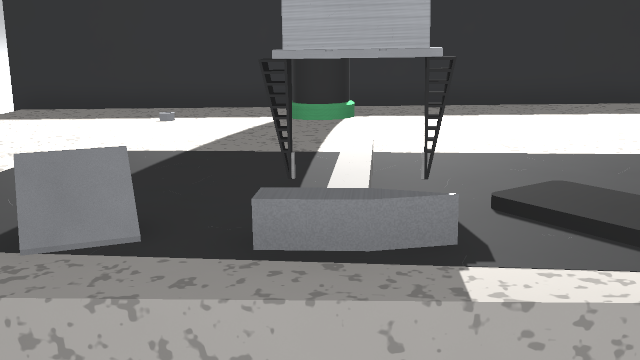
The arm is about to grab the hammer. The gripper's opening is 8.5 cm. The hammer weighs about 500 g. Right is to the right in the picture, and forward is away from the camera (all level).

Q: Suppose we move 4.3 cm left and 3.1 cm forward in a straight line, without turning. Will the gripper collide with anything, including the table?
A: Yes
